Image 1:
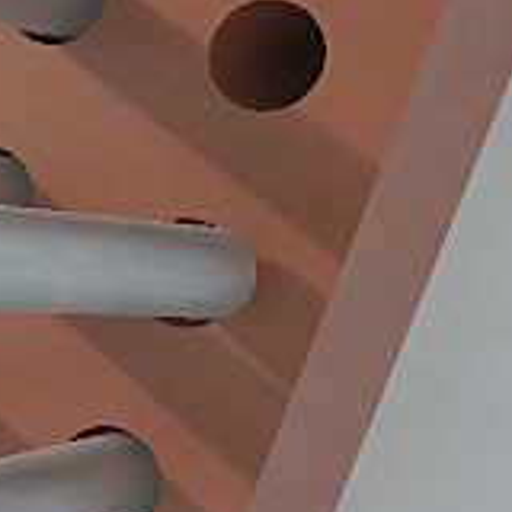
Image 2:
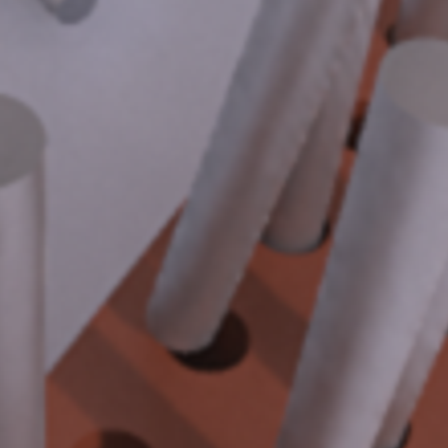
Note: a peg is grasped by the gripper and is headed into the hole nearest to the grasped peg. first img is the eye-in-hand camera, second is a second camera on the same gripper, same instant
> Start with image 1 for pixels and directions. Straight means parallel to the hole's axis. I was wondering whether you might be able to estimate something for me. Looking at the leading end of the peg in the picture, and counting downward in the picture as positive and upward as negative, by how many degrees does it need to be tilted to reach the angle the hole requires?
-3°
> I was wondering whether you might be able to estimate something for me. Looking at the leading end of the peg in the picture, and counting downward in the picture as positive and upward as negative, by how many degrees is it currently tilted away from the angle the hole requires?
+3°
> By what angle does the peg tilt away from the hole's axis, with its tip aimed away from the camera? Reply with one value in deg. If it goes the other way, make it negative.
-8
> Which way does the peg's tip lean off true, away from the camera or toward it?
Toward
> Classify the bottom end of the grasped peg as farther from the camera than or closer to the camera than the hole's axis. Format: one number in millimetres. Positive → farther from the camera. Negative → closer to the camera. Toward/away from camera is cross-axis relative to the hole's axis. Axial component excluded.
-2
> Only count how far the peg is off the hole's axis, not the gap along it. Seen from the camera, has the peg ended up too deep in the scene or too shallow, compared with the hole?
Too shallow
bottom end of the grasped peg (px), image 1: (212,272)
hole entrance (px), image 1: (185,272)
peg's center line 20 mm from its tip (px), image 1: (48,261)
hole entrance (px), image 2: (206,337)
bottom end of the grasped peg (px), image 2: (180,320)
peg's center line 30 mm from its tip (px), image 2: (277,88)
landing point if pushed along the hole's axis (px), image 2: (178,332)
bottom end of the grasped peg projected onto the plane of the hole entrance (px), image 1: (221,272)
